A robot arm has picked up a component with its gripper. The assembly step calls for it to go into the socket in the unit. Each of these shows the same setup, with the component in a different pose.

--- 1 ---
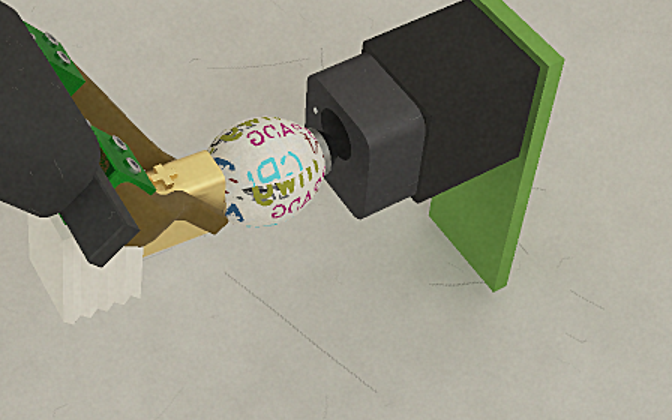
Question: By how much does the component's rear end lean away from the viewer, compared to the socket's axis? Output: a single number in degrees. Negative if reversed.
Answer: -5
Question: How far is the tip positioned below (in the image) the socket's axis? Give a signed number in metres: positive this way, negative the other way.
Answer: 0.003
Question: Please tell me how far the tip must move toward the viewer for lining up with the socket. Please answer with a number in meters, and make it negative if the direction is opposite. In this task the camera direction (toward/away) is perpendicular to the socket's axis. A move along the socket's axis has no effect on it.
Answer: 0.002
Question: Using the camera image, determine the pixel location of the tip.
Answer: [329, 146]
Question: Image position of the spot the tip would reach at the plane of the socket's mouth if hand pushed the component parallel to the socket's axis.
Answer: [337, 143]

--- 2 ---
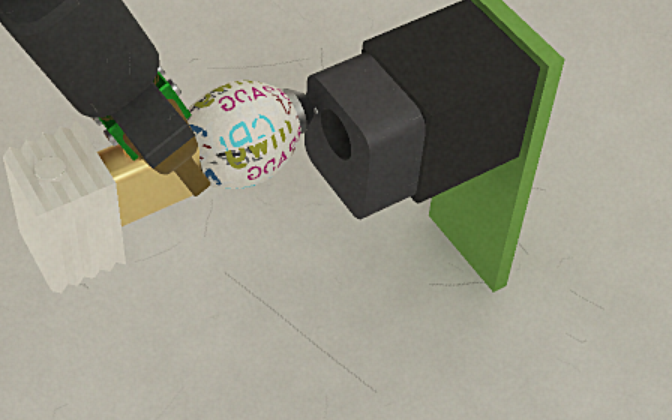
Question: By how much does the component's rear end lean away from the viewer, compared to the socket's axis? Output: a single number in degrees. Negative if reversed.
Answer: 0
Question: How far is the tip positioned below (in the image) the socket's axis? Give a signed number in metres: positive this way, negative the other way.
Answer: -0.012
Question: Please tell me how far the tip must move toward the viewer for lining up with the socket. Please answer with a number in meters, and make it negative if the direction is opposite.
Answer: 0.007
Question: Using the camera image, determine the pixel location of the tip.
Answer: [306, 105]
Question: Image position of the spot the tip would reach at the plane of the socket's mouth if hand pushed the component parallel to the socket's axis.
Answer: [312, 103]

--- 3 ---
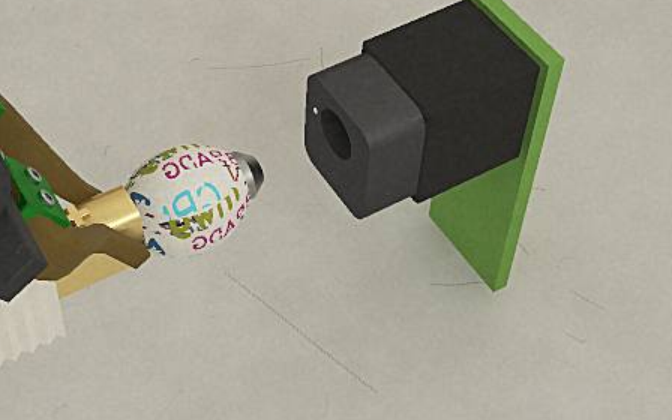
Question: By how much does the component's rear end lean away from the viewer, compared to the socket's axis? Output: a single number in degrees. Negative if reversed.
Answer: 0
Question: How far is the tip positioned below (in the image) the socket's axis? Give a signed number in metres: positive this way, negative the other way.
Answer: 0.000
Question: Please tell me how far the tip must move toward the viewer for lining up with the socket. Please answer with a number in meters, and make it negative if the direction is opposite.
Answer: 0.000
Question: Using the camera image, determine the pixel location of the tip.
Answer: [256, 169]
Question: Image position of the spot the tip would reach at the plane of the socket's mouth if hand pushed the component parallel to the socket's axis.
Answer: [335, 134]

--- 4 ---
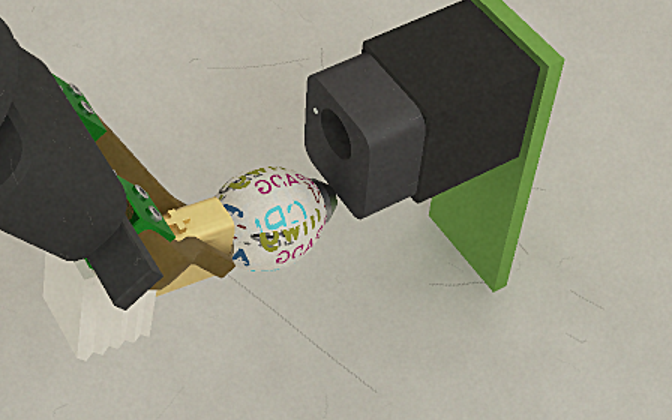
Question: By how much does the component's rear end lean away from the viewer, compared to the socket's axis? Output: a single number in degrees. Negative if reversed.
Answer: -9
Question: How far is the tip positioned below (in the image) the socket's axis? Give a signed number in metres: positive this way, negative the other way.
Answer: 0.017
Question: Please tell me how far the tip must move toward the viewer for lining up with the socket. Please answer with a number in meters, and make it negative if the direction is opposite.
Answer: 0.025
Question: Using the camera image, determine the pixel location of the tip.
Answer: [329, 196]
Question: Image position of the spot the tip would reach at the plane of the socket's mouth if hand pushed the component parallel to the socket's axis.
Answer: [331, 195]

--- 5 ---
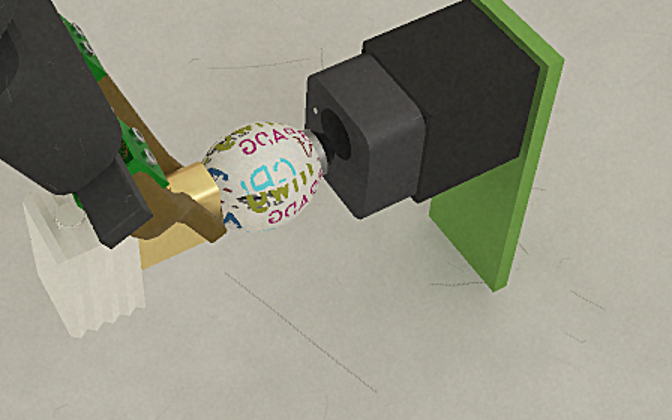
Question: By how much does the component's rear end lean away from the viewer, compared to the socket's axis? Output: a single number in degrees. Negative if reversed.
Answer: 0
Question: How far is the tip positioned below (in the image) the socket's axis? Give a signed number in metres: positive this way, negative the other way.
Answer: 0.002
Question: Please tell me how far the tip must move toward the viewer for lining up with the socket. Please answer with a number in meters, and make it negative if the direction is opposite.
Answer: 0.005
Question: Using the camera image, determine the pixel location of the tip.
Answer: [327, 146]
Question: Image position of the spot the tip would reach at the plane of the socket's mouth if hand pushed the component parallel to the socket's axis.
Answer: [333, 143]

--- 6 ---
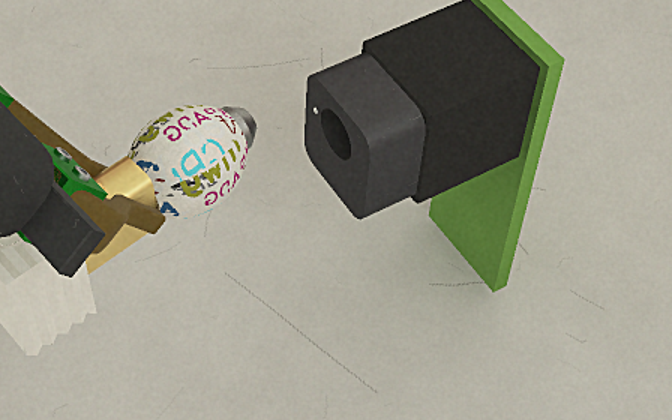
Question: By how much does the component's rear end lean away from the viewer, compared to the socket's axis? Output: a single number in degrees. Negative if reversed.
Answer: -5
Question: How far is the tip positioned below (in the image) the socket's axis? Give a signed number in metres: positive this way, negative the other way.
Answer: -0.015
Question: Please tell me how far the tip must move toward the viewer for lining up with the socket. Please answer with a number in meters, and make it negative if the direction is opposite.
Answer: 0.009
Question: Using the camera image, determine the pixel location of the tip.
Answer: [247, 119]
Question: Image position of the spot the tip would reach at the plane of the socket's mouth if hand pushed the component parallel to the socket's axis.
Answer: [306, 94]

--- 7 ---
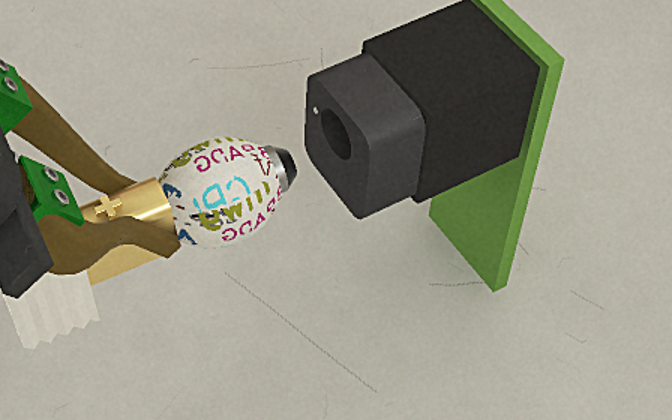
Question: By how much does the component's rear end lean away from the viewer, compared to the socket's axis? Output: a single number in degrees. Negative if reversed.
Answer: 5
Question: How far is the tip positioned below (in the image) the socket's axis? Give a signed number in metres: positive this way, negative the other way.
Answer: 0.002
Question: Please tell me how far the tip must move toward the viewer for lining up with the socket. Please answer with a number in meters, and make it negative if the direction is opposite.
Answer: 0.004
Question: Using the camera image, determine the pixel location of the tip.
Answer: [290, 162]
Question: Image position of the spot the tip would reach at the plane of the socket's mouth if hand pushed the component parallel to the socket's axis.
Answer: [334, 143]

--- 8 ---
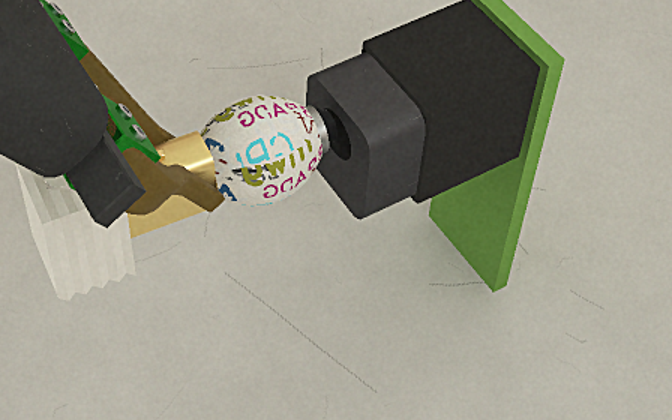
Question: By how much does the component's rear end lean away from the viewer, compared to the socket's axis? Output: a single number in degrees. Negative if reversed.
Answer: 4
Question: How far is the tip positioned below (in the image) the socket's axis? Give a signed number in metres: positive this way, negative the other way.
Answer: -0.003
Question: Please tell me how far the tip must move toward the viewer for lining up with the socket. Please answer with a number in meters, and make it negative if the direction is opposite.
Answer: -0.002
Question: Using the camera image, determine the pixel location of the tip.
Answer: [330, 124]
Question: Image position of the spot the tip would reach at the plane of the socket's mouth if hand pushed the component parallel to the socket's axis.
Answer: [333, 123]
